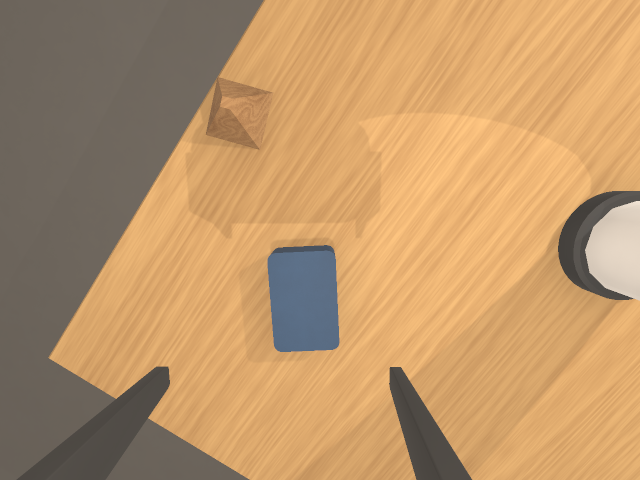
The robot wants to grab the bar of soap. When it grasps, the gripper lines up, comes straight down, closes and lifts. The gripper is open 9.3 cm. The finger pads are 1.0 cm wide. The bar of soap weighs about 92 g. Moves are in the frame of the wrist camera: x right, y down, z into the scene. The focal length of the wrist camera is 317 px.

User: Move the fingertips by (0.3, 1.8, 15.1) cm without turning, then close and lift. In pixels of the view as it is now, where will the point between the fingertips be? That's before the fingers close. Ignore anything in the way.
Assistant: (304, 323)

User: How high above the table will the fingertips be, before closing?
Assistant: 0.3 cm

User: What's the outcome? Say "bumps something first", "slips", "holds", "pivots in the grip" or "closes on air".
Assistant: holds
